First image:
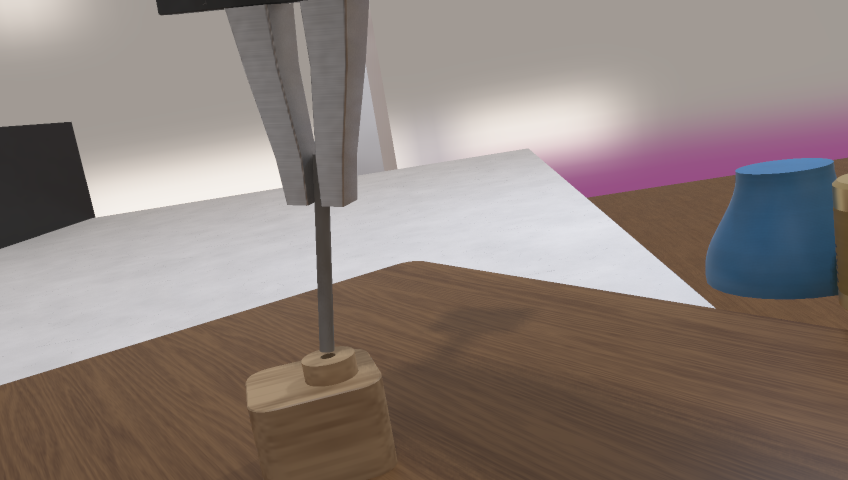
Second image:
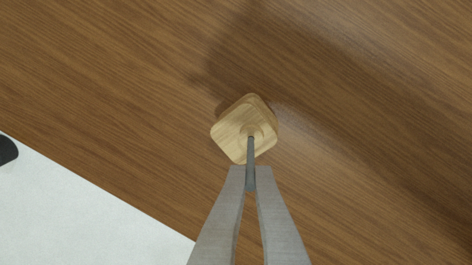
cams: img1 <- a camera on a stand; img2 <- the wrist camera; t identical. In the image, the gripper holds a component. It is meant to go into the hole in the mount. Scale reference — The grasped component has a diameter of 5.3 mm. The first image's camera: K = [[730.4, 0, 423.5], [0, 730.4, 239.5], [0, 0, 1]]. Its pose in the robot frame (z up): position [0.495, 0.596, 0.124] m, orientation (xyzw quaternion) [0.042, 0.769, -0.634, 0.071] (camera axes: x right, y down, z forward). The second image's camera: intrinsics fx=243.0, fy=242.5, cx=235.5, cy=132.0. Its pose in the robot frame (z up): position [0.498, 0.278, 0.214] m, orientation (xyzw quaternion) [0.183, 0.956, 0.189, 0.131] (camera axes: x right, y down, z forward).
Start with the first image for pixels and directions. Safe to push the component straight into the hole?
No. Swing the component's rear end 9° left, pivoting on its tip. Then guide it straight in.
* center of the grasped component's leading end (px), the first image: (327, 350)
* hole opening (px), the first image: (327, 355)
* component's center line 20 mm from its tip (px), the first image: (325, 295)
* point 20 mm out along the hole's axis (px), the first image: (317, 302)
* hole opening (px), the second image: (251, 139)
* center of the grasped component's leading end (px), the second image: (250, 140)
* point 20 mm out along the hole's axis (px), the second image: (247, 150)
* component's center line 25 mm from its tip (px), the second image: (250, 152)
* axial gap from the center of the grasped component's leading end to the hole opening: 2.1 mm
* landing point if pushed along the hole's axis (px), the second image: (251, 138)
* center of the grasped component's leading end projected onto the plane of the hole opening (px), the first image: (328, 355)
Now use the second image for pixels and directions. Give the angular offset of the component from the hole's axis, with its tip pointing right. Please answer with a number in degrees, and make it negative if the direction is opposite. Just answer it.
-5
